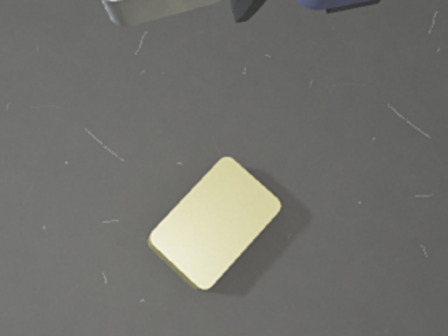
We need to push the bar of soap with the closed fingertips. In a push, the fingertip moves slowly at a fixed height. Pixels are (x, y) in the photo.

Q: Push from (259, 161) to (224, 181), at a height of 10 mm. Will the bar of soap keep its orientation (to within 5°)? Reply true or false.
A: false
